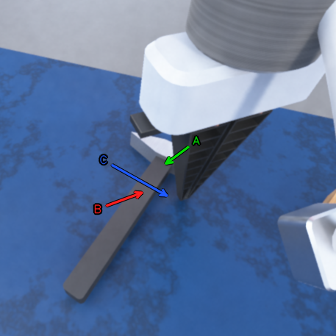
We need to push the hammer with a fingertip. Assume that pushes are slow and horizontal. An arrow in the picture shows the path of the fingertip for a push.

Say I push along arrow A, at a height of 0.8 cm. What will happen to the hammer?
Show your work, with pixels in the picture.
The push goes from (188, 147) to (166, 163).
In the picture, it goes mostly left.
The center of mass is at (165, 163).
The push's line passes through the center of mass.
Pushing left, through the center of mass, slides it with almost no turn.
Answer: It slides along with almost no turn.
